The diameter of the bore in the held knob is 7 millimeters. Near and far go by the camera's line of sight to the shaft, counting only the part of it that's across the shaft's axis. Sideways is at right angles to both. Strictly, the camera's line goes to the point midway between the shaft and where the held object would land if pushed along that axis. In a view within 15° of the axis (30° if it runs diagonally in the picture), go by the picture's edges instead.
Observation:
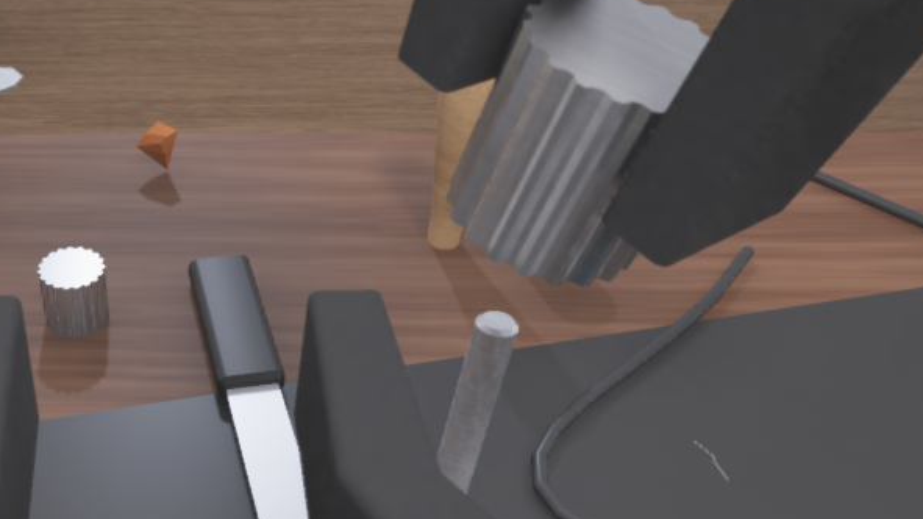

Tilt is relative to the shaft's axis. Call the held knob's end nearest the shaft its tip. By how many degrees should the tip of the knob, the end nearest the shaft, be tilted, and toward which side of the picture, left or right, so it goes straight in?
10° to the right

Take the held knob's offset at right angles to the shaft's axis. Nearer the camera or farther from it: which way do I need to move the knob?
Farther from it.

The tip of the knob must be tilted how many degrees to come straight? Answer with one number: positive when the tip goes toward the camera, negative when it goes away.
+6°

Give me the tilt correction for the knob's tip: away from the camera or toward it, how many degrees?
Toward the camera, 6°
